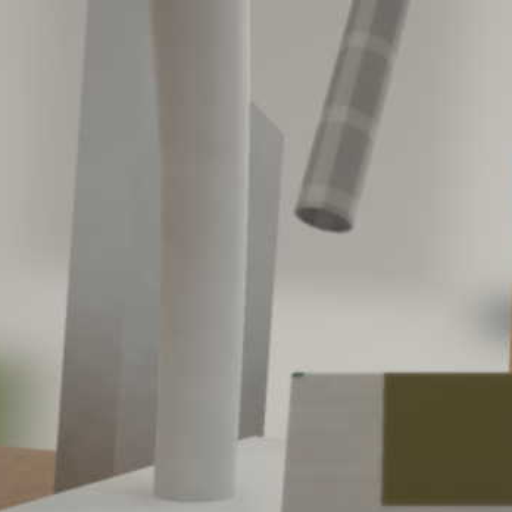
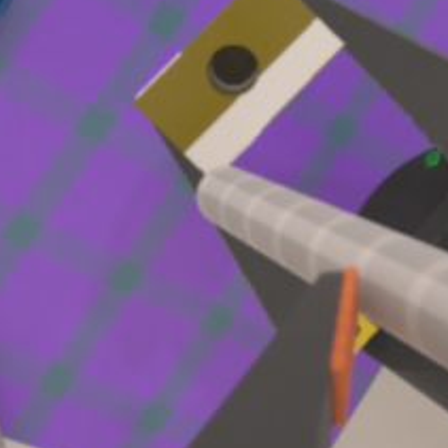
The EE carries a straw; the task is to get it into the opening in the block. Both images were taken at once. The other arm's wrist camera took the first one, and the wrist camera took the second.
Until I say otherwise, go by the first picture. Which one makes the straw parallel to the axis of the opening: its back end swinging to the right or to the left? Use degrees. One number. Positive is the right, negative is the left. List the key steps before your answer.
Tip at (323, 219)
30 mm back along its center line: (368, 52)
If it were straight, that would be at (333, 71)
The difference has a component of 35.9 px to the right
At about 6.01 px/mm, that's 35.9 / 6.01 = 6.0 mm
Its back end leans asin(6.0 / 30) = 12° that way, so its tip points to the left
Answer: -12
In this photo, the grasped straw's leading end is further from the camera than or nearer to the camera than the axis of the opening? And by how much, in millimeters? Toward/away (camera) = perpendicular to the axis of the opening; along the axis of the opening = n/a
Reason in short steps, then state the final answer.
Tip at (323, 219), opening at (416, 399)
Gap along the axis ≈ 24.9 mm
Pushed straight in, it lands at (314, 369)
Its miss has a component of 26.8 px nearer to the camera
Scale that way ≈ 2.34 px/mm
Offset = 26.8 / 2.34 = 11.5 mm
Answer: nearer, 11.5 mm
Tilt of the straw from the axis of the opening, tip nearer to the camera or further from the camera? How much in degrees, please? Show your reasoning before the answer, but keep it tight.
Tip at (323, 219)
30 mm back along its center line: (368, 52)
If it were straight, that would be at (333, 71)
The difference has a component of 26.8 px nearer to the camera
At about 4.62 px/mm, that's 26.8 / 4.62 = 5.8 mm
Its back end leans asin(5.8 / 30) = 11° that way, so its tip points further from the camera
Answer: further, 11 degrees
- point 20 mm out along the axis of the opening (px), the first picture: (416, 286)
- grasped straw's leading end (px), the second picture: (224, 194)
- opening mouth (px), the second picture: (233, 70)
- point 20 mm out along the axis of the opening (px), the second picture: (231, 77)
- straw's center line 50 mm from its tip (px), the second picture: (332, 249)
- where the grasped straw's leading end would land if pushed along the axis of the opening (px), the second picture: (227, 171)
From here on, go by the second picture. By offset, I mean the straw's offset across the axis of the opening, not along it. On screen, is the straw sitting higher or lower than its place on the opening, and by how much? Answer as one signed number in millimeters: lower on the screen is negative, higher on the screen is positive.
-19.0 mm
